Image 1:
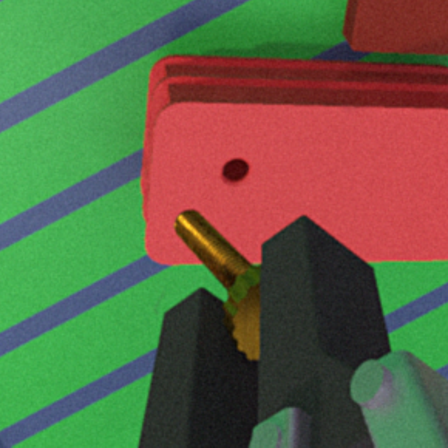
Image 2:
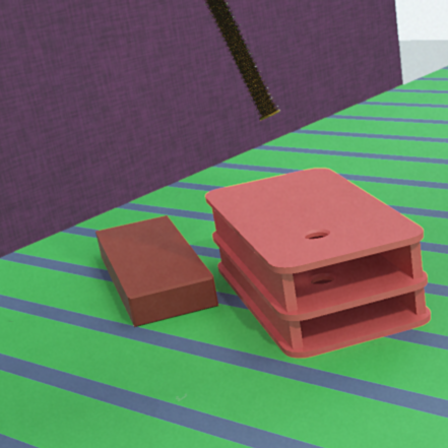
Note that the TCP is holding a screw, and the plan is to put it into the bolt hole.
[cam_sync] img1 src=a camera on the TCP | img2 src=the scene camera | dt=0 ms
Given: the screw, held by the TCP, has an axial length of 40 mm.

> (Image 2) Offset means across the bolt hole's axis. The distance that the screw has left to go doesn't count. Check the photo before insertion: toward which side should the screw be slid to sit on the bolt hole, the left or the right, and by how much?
The right, 7.8 mm
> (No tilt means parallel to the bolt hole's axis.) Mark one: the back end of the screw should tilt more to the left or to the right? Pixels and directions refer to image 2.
right
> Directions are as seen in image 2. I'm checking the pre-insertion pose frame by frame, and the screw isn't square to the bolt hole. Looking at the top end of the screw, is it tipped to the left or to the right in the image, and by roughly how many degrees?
To the left, about 17°
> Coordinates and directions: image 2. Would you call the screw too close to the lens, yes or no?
Yes
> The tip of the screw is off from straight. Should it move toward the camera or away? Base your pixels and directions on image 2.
away
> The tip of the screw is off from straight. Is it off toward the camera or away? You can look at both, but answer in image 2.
toward
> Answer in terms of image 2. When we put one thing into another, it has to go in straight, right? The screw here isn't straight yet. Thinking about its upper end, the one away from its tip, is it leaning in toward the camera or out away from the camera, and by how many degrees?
Out away from the camera, 9 degrees.
